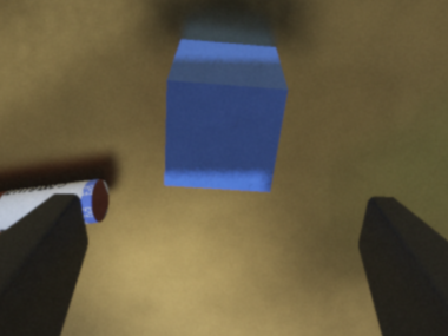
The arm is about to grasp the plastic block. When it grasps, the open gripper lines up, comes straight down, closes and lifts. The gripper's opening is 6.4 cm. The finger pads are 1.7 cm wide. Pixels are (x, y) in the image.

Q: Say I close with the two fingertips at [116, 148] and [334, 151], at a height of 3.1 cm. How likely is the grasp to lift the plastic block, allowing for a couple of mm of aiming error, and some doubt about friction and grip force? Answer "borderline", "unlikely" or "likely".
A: borderline
